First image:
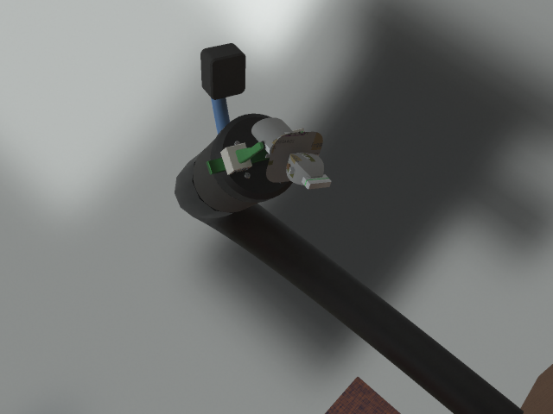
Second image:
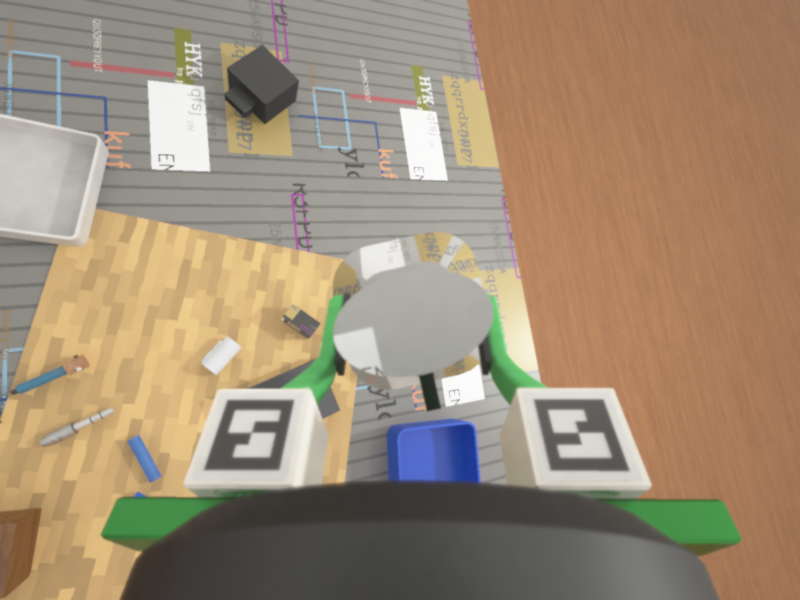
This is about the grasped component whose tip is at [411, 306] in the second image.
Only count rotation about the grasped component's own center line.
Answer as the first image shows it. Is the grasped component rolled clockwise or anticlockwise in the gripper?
clockwise
